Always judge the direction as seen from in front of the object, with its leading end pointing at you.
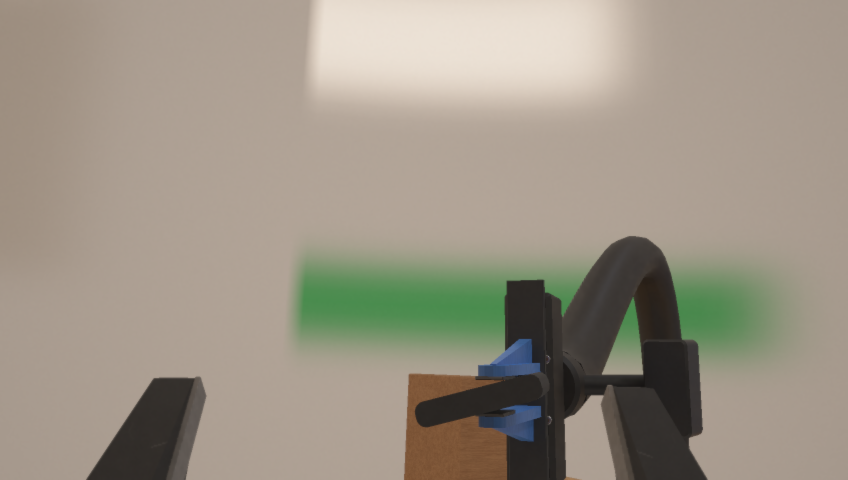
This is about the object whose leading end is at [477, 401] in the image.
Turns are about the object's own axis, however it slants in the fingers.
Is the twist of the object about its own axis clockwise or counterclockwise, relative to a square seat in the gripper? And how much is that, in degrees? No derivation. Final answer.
Counterclockwise, 14.9 degrees
